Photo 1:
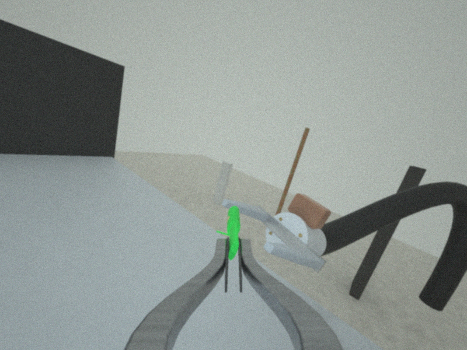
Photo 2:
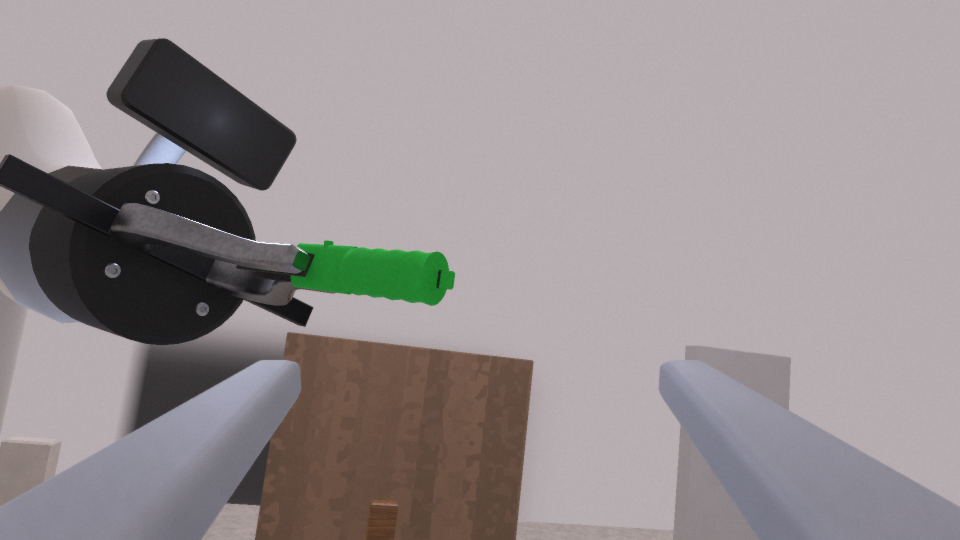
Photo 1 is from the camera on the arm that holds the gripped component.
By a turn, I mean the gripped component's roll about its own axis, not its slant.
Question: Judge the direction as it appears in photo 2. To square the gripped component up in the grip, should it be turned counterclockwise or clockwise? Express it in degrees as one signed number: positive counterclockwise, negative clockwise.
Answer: -18

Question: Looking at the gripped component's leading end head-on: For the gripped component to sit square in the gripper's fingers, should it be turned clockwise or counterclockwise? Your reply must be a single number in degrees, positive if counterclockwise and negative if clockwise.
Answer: -18

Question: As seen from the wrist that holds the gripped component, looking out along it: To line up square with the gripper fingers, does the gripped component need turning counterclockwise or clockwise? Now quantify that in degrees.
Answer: counterclockwise, 18°
